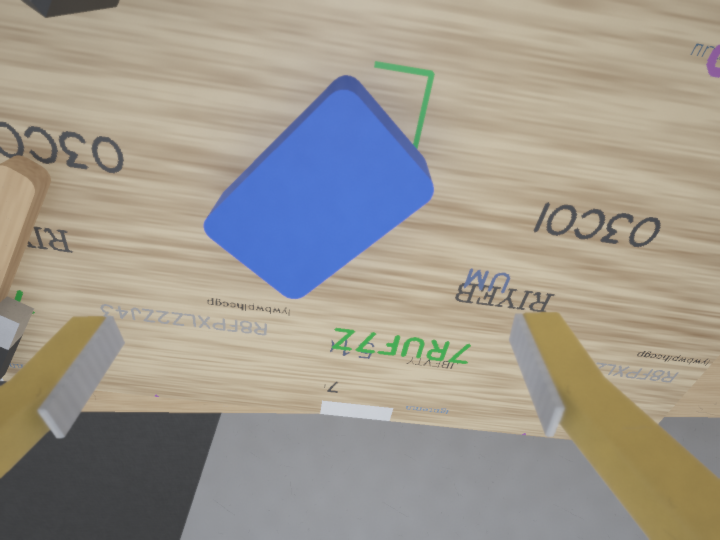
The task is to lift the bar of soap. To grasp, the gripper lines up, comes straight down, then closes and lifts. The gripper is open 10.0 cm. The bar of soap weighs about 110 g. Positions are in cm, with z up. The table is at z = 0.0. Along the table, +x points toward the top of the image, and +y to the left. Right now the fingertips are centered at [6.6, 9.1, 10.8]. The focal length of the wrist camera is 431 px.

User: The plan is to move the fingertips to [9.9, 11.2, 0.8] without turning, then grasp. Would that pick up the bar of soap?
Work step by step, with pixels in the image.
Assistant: Open fingertips: [157, 98] and [406, 92]
Their height above the table: 0.8 cm
Way in: clear.
The fingers overlap it by 1.8 cm from their tips.
They only catch its edge, so the first finger pushes it aside.
Answer: No.

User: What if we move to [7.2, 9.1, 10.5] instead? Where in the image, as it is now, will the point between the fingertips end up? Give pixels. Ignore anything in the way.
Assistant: [313, 301]

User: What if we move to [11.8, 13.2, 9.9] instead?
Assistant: [102, 103]
